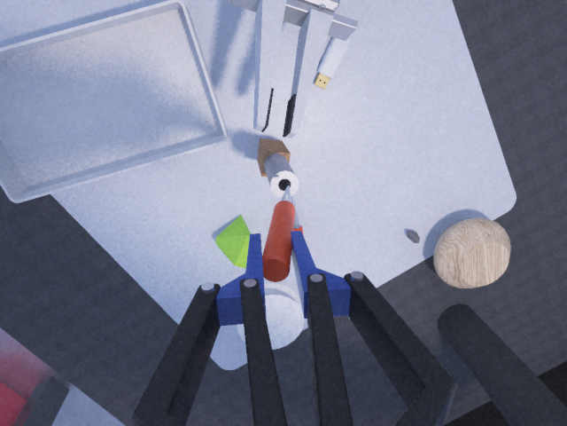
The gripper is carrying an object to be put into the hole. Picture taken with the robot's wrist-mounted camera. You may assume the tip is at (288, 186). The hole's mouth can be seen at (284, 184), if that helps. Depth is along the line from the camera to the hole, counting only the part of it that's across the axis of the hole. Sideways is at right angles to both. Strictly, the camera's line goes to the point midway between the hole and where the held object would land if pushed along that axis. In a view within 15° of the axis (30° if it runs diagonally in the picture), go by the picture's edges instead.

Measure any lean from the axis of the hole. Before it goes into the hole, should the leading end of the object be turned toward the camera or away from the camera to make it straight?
toward

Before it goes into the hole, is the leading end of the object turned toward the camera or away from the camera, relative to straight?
away

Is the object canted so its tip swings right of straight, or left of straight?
Right

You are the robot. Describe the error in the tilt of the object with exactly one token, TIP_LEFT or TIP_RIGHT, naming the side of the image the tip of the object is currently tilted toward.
TIP_RIGHT

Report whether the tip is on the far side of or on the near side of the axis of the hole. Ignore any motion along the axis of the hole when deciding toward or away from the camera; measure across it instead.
near side

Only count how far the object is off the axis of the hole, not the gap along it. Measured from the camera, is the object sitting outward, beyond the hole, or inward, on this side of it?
Inward

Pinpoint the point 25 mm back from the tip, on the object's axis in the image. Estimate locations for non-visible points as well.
(286, 199)

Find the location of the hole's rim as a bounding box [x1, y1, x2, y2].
[278, 178, 291, 191]

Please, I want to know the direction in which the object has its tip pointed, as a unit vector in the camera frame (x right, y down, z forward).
[0.06, -0.38, 0.92]

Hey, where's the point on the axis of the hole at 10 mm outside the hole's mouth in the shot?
(286, 189)

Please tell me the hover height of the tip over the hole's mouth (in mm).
20

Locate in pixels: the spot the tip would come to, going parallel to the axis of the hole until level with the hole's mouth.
(284, 178)

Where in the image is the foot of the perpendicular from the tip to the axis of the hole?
(288, 193)

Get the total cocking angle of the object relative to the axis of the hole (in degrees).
11.3
